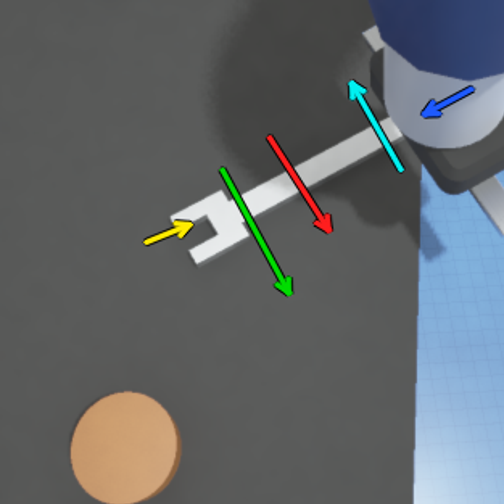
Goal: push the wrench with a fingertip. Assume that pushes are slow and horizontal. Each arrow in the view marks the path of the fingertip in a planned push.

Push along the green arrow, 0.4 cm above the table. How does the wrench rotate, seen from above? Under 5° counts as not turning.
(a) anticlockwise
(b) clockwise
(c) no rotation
a
